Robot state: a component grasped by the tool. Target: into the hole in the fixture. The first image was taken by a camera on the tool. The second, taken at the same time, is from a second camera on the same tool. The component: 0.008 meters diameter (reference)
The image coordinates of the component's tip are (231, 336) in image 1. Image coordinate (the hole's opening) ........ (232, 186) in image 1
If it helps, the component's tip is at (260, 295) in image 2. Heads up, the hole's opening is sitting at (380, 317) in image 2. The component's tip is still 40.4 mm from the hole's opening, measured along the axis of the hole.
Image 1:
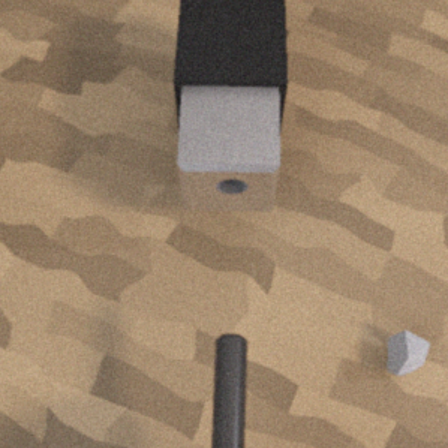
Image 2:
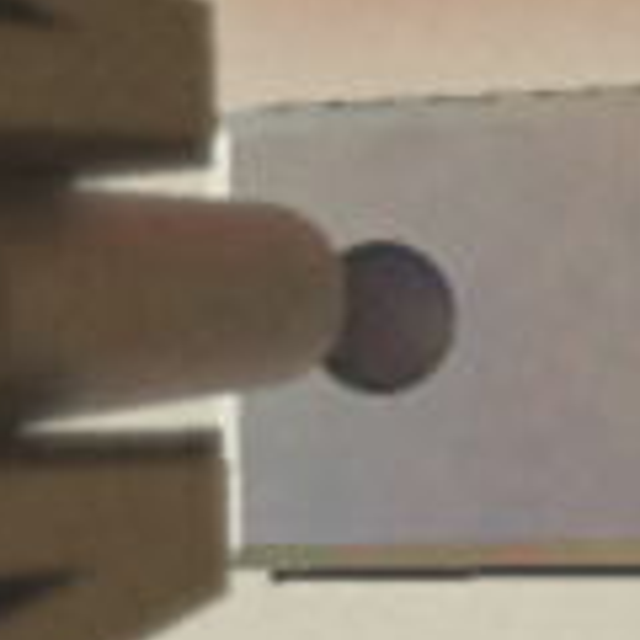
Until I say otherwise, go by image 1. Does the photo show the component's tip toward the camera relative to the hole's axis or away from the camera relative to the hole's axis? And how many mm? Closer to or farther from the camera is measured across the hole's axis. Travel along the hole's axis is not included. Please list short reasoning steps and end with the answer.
Leading end at (231, 336), hole at (232, 186)
Gap along the axis ≈ 40.4 mm
Pushed straight in, it lands at (233, 189)
Its miss has a component of 3.0 px away from the camera
Scale that way ≈ 1.76 px/mm
Offset = 3.0 / 1.76 = 1.7 mm
Answer: away, 1.7 mm
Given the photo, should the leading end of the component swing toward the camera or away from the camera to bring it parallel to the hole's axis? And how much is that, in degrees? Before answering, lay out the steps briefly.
If it were straight, the component would be seen about 75° from end-on
It's seen about 74° from end-on
Its back end leans 75 - 74 = 1° toward the camera, so its leading end points away from the camera
Answer: toward, 1°
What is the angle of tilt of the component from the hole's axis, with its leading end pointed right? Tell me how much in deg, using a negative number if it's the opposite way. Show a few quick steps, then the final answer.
Leading end at (231, 336)
20 mm back along its center line: (228, 417)
If it were straight, that would be at (231, 417)
The difference has a component of 2.1 px left
At about 4.18 px/mm, that's 2.1 / 4.18 = 0.5 mm
Its back end leans asin(0.5 / 20) = 1° that way, so its leading end points right
Answer: +1
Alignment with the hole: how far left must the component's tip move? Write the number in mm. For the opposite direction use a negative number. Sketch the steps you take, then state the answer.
Leading end at (231, 336), hole at (232, 186)
Gap along the axis ≈ 40.4 mm
Pushed straight in, it lands at (233, 189)
Its miss has a component of 1.6 px right
Scale that way ≈ 3.82 px/mm
Offset = 1.6 / 3.82 = 0.4 mm
Answer: +0.4
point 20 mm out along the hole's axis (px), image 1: (231, 256)
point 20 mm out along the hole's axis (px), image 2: (311, 312)
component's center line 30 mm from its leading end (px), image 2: (66, 302)
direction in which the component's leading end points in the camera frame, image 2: [0.28, -0.02, 0.96]
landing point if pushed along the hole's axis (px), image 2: (410, 308)
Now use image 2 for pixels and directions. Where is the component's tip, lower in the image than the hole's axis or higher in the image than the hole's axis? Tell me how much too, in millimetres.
higher, 0.5 mm
